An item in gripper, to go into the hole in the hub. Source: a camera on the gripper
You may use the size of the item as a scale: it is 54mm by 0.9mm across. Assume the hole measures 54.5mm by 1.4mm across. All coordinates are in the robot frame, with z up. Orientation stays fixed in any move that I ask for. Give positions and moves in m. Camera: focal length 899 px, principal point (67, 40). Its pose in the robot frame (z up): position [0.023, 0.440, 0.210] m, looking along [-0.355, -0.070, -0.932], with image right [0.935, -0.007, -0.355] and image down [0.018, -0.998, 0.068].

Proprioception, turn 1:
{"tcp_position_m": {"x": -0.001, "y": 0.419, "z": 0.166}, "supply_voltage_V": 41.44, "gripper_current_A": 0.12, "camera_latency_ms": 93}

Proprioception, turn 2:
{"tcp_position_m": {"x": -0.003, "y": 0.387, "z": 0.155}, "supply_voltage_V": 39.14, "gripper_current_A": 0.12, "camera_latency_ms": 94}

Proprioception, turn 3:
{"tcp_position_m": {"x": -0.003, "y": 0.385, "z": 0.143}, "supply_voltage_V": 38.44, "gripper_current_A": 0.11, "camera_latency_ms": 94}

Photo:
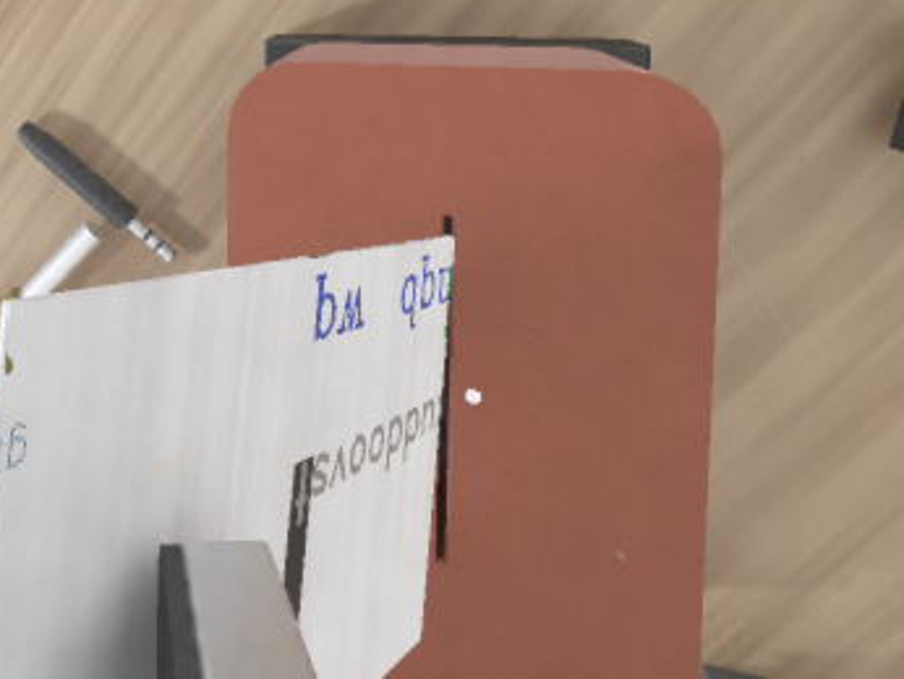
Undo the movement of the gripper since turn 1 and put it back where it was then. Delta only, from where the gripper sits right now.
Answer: {"x": 0.002, "y": 0.034, "z": 0.023}
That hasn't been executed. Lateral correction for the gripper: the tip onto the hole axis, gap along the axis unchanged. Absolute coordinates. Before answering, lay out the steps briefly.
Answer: Now at {"x": -0.003, "y": 0.385, "z": 0.143}
Move by {"x": 0.002, "y": -0.001, "z": 0.000}
x: -0.003 + 0.002 = -0.001
y: 0.385 - 0.001 = 0.384
z: 0.143 + 0.000 = 0.143
Final answer: {"x": -0.001, "y": 0.384, "z": 0.143}
